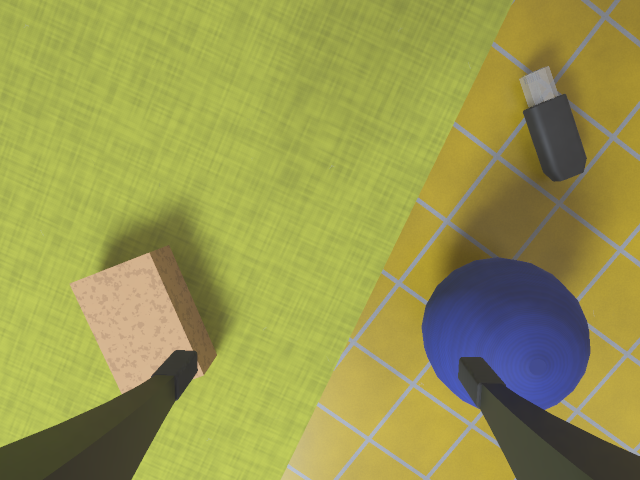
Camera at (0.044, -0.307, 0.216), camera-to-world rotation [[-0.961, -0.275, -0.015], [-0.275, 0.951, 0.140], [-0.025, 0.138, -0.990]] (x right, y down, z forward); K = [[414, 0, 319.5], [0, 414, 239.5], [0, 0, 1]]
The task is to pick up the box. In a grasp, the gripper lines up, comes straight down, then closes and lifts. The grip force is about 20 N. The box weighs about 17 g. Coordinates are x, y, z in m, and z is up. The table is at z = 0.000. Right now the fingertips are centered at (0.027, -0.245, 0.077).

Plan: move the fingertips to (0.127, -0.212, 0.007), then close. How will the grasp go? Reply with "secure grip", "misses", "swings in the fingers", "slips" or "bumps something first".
secure grip

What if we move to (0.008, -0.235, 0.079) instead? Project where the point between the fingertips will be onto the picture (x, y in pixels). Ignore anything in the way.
(369, 405)

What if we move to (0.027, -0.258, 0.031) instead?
(335, 295)

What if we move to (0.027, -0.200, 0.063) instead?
(296, 450)
